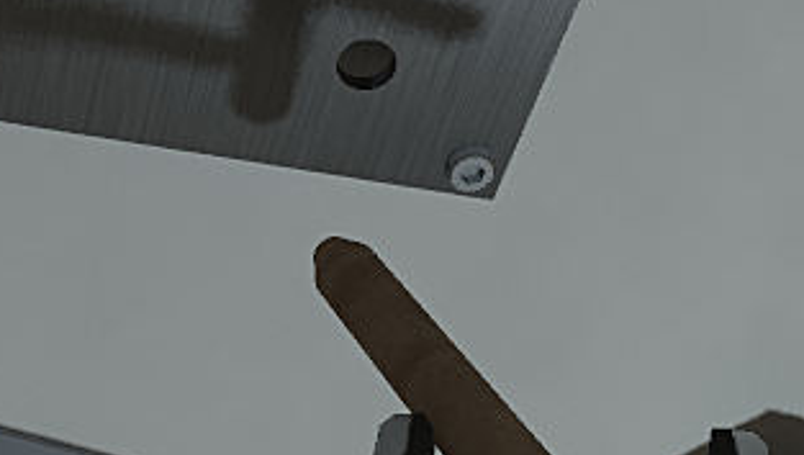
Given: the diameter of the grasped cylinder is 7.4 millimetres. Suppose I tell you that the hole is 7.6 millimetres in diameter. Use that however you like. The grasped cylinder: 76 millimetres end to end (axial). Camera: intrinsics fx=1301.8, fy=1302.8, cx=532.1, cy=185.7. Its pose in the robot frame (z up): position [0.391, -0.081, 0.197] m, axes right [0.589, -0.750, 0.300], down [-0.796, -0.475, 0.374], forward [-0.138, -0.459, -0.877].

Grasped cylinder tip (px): [331, 253]
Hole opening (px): [366, 65]
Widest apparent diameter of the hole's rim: 61 px
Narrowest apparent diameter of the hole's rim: 50 px
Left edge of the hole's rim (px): [336, 69]
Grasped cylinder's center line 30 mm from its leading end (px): [447, 395]
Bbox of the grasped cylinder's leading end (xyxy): [313, 236, 349, 270]
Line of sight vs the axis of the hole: 33 deg
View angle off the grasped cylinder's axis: 35 deg
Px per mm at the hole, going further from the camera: 6.7
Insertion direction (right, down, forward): [-0.21, -0.61, 0.76]
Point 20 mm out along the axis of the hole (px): [387, 159]
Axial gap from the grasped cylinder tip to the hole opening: 26.8 mm
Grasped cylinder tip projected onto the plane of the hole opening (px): [311, 117]
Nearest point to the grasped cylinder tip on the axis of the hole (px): [394, 197]
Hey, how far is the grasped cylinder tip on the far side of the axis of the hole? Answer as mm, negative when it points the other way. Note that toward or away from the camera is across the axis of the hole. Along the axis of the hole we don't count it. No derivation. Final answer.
6.5
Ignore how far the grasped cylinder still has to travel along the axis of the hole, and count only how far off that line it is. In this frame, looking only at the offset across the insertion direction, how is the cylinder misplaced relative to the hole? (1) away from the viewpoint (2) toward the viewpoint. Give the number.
1
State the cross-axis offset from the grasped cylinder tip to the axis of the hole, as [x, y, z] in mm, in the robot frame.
[9.9, -1.1, 2.5]
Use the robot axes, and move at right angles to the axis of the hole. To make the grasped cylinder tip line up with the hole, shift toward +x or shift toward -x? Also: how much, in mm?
+x, 9.9 mm
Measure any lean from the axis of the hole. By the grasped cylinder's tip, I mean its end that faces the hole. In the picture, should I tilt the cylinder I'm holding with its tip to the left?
No
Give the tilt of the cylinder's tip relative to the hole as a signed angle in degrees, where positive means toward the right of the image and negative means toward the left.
-17°
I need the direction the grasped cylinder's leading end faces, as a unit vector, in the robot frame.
[-0.07, 0.20, -0.98]
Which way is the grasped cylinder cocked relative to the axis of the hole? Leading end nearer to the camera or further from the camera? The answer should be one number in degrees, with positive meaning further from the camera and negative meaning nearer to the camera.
9
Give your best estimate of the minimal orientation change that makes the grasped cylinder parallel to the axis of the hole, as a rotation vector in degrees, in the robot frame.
[-6, -18, -3]
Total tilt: 20 deg
